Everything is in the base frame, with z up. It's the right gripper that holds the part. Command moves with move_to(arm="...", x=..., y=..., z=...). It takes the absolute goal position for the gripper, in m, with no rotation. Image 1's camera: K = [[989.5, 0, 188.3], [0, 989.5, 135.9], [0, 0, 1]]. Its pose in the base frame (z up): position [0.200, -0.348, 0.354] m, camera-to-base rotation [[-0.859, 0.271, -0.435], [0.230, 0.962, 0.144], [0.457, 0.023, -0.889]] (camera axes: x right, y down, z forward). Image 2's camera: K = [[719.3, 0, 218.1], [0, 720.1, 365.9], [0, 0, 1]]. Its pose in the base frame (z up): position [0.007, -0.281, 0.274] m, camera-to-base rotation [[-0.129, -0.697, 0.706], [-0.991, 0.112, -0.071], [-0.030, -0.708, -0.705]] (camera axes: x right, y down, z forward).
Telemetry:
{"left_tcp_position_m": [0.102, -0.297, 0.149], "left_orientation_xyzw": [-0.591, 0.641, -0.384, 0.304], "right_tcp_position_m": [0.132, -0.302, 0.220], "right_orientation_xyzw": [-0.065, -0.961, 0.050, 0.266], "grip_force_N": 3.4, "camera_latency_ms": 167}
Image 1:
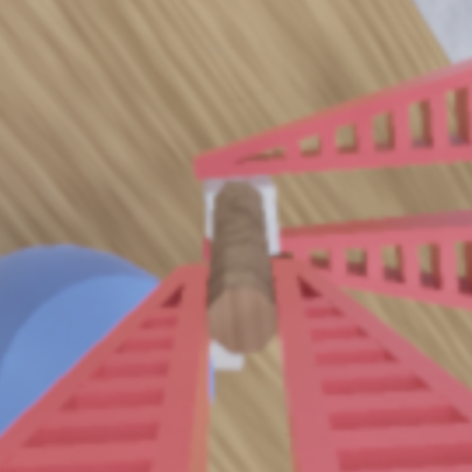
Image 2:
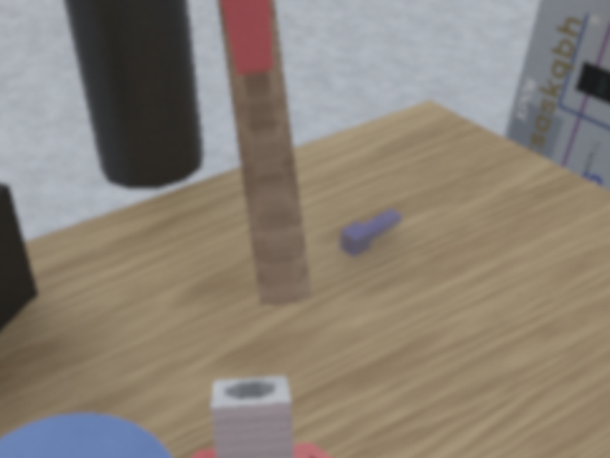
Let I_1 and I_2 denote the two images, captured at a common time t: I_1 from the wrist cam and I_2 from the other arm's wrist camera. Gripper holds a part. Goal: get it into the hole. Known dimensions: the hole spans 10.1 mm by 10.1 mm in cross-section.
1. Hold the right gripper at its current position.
move_to(arm="right", x=0.132, y=-0.302, z=0.220)
